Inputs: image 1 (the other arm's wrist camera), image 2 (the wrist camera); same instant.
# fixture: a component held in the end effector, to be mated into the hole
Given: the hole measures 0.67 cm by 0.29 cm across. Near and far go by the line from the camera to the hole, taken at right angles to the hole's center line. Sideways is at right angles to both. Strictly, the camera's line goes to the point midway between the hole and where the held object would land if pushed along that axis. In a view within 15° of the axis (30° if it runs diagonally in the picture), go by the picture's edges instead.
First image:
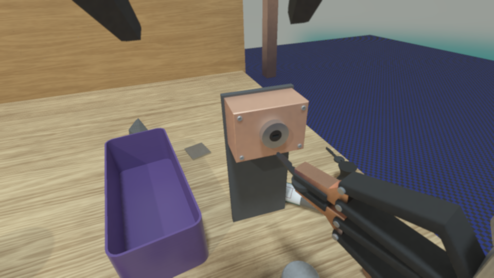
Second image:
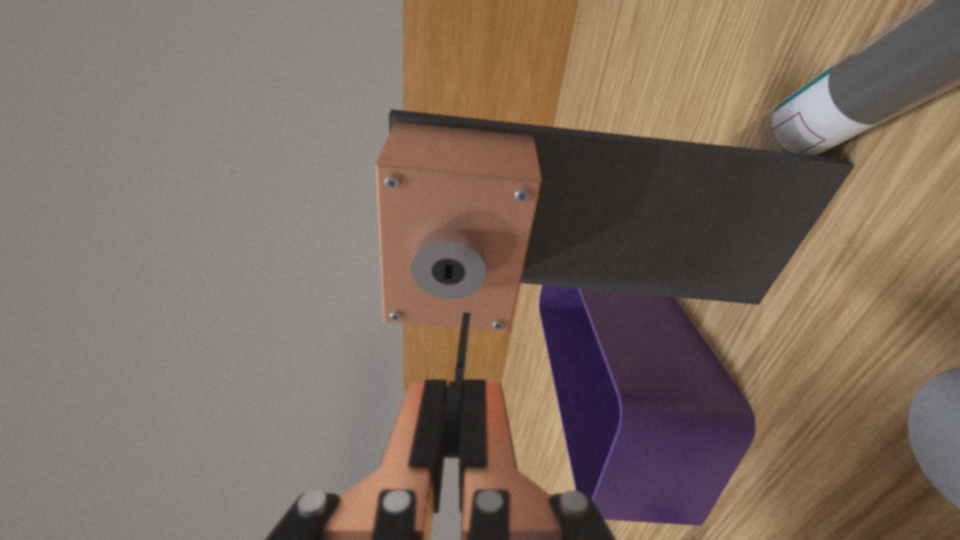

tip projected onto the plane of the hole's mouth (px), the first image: [271, 143]
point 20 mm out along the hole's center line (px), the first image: [284, 147]
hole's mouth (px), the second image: [448, 272]

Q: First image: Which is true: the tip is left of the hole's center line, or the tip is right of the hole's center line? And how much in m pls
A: 0.008 m left
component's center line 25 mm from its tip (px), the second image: [460, 369]
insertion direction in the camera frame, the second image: [0.02, -0.63, 0.78]
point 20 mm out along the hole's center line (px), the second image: [443, 310]
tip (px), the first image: [277, 153]
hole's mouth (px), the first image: [275, 135]
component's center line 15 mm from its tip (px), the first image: [286, 162]

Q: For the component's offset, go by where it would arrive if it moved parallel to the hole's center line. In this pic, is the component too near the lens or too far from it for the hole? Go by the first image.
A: Too far

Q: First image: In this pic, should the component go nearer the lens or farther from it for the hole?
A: Nearer
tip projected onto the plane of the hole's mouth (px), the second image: [468, 283]

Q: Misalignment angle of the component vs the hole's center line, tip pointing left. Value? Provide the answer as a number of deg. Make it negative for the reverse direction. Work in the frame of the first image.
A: 5

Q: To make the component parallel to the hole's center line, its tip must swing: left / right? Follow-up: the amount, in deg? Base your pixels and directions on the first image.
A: 5° right
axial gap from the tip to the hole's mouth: 0.016 m

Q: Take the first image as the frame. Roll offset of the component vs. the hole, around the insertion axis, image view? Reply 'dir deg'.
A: ccw 6
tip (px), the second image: [467, 314]
